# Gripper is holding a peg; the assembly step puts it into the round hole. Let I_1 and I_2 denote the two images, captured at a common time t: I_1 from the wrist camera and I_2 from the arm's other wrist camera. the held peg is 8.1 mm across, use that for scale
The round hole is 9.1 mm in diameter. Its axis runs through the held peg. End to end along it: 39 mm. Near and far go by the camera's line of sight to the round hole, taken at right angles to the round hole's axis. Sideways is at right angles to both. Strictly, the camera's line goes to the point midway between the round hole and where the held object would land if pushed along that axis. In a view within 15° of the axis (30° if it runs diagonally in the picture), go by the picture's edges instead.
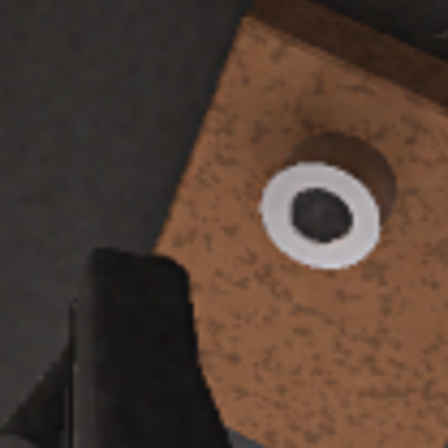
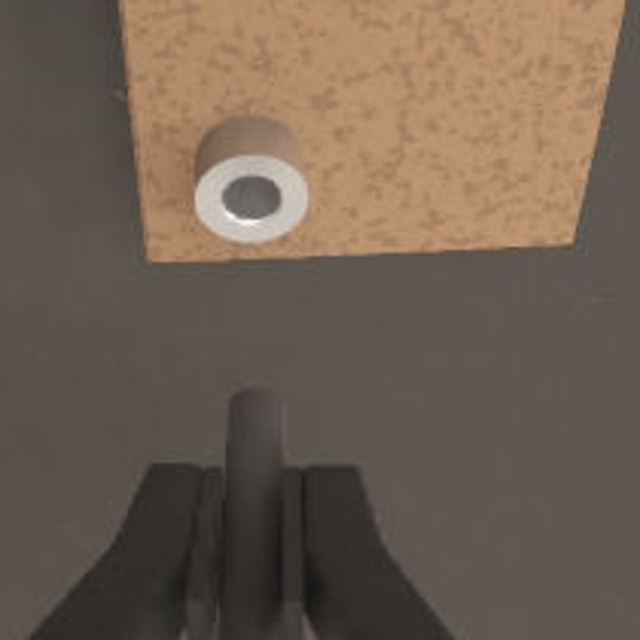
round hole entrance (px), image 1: (319, 217)
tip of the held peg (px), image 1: (161, 280)
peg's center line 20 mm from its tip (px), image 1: (96, 364)
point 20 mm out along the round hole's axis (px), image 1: (276, 291)
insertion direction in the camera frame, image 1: [0.43, -0.52, 0.74]
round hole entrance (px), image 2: (251, 200)
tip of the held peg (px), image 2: (256, 405)
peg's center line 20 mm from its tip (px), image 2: (253, 524)
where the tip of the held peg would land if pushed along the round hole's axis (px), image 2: (249, 262)
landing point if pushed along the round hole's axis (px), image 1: (239, 173)
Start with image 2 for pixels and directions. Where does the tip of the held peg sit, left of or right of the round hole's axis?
left
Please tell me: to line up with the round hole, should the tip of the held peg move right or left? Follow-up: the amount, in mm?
right, 1 mm
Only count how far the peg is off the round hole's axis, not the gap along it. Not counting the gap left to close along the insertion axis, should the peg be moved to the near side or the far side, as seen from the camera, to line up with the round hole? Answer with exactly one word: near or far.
near
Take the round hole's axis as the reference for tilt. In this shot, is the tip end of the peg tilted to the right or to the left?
It's tilted to the right.
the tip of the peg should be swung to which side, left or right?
left
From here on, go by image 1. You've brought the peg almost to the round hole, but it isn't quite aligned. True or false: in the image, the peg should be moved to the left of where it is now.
False
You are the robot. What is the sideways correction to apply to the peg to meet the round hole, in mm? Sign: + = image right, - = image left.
+13 mm
